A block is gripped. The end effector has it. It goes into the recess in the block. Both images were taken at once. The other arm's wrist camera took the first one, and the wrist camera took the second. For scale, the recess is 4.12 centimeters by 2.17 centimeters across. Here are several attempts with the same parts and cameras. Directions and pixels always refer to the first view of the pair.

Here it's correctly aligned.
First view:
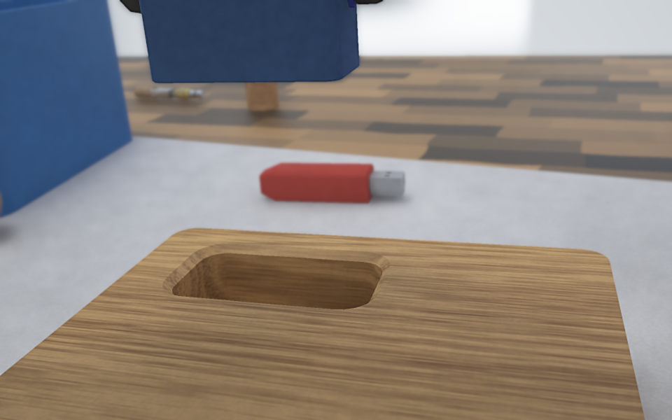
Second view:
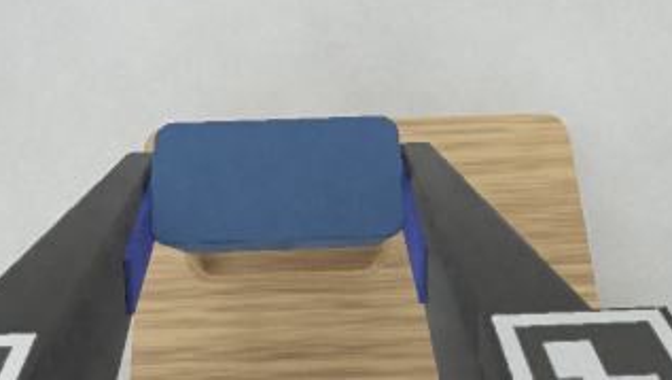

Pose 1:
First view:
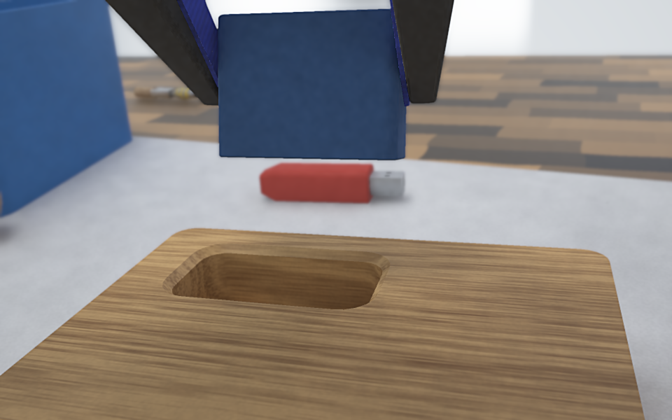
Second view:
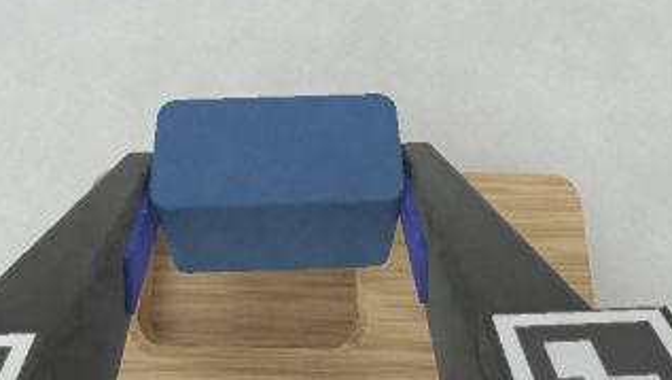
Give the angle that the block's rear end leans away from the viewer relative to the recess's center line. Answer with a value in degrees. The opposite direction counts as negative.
15
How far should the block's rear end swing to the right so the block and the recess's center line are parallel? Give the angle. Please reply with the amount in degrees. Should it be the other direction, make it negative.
-5
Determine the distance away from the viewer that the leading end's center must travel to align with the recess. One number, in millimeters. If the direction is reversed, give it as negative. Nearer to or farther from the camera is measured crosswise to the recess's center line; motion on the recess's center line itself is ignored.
-6.4
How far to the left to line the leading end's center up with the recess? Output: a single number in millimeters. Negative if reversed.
9.4
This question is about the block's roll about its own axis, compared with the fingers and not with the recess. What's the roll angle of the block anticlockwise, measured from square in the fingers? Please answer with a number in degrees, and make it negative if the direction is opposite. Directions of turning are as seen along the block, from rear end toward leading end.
0
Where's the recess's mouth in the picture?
[277, 272]
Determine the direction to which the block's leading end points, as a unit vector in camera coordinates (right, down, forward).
[-0.01, 0.99, 0.10]

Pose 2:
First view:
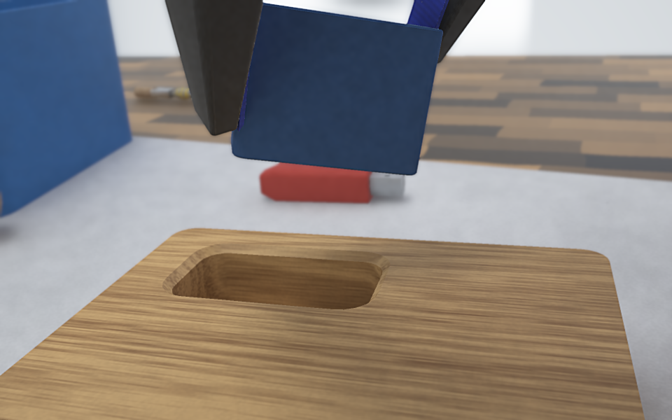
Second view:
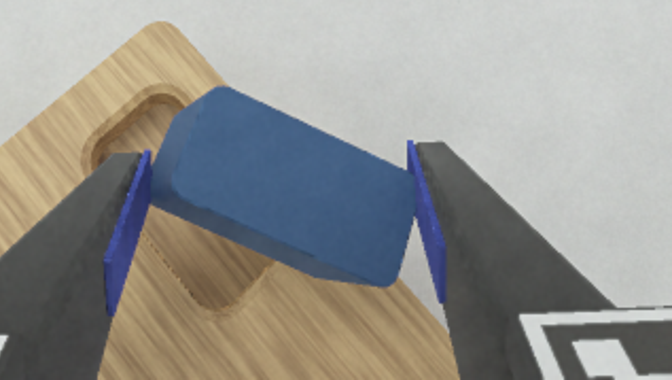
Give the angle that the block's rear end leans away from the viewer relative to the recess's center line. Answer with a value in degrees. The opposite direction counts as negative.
3
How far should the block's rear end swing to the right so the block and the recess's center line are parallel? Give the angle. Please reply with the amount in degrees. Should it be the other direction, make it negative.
-12
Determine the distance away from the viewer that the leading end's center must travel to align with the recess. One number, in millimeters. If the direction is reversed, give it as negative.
-3.8
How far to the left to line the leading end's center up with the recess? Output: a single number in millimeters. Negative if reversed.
11.0
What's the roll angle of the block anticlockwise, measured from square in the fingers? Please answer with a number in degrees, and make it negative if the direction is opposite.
-23
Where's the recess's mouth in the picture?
[277, 272]
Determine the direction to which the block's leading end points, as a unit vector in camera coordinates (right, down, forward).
[-0.15, 0.95, 0.29]

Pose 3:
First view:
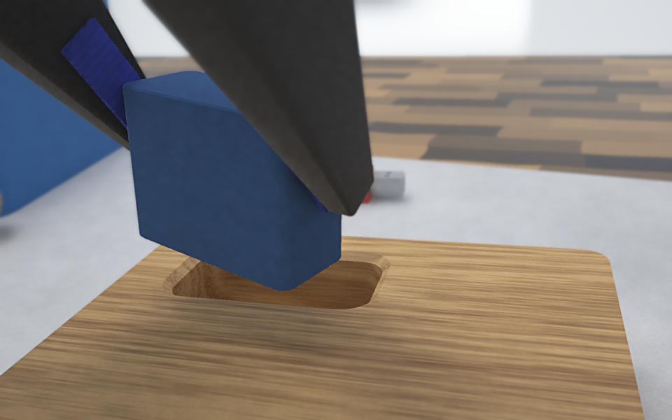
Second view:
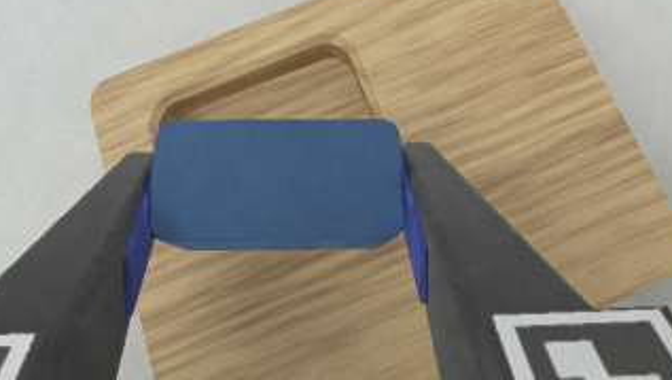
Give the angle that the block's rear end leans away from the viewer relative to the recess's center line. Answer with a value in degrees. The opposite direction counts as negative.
-2
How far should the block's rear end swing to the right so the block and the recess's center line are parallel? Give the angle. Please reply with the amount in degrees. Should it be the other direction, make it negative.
-4
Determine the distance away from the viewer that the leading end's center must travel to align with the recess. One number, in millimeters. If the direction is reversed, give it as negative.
14.1
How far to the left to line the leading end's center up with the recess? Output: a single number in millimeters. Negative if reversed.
-6.9
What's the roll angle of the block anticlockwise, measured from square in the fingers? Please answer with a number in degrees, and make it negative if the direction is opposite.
-2
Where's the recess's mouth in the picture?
[277, 272]
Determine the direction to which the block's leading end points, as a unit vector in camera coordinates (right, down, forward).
[-0.01, 0.92, 0.39]

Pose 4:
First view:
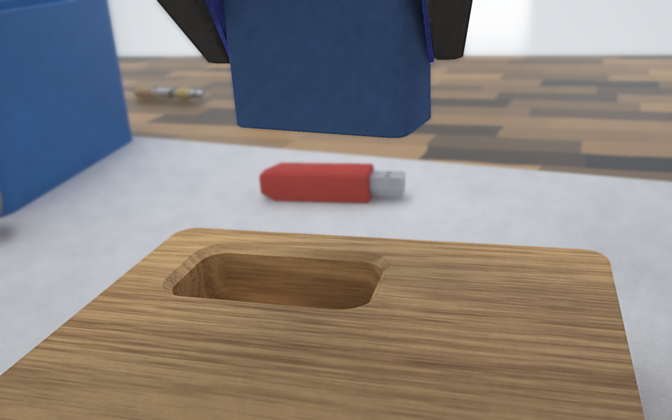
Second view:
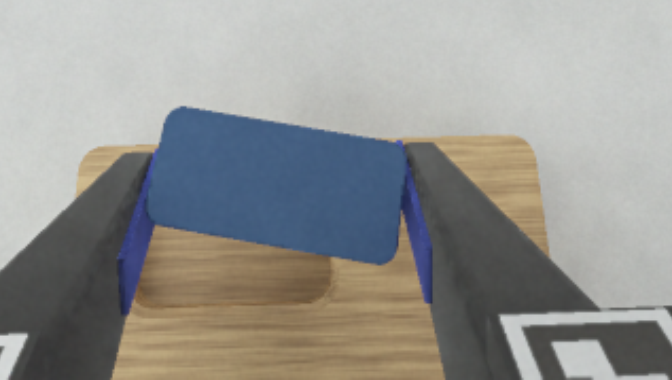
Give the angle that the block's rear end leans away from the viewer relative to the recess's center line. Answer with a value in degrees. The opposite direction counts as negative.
0
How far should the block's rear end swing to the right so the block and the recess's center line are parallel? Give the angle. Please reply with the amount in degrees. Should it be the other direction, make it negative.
0
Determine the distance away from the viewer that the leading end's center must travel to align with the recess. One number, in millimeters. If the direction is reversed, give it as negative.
-3.3
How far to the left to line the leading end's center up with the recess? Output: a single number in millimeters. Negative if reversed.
13.4
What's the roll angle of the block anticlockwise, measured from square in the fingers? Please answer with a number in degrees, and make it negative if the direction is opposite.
-11
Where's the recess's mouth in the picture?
[277, 272]
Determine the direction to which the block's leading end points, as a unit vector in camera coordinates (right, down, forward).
[0.06, 0.93, 0.36]
